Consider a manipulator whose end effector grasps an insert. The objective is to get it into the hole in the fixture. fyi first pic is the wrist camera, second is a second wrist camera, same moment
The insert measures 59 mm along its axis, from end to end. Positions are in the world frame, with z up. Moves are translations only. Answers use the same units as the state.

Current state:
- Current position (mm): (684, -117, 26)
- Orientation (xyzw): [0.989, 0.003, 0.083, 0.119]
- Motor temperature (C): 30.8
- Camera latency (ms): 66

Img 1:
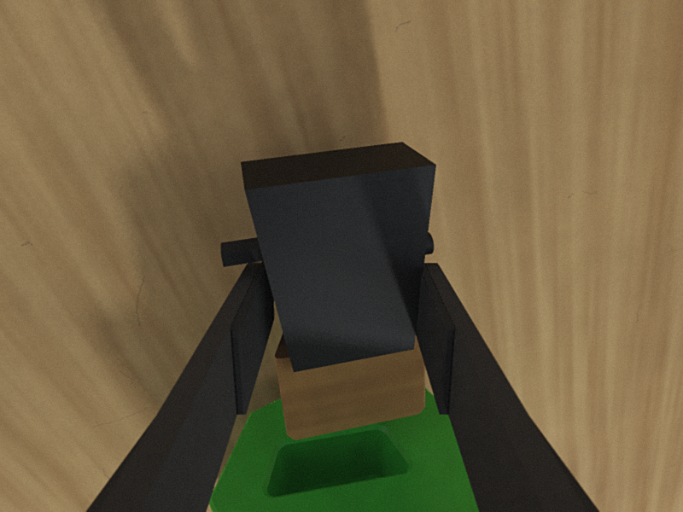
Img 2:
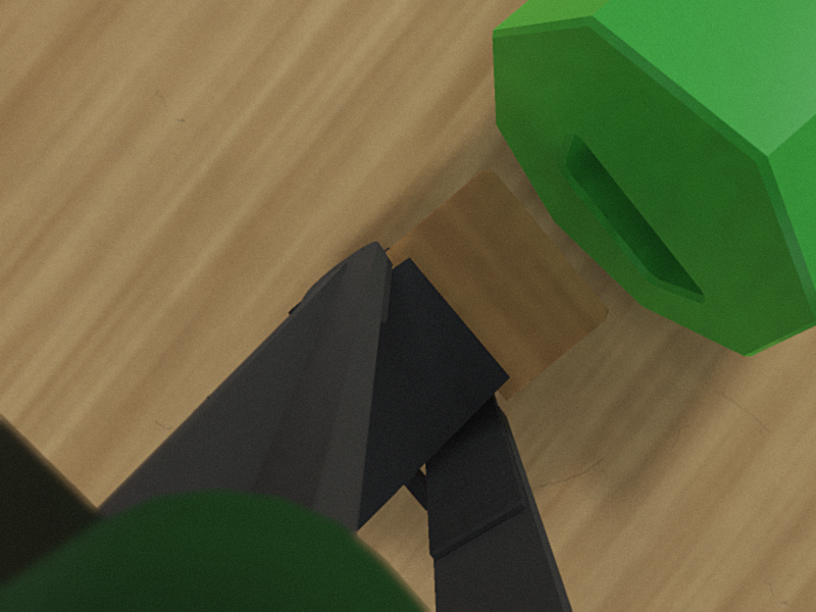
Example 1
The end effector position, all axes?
(684, -117, 26)
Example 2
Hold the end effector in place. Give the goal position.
(684, -117, 26)
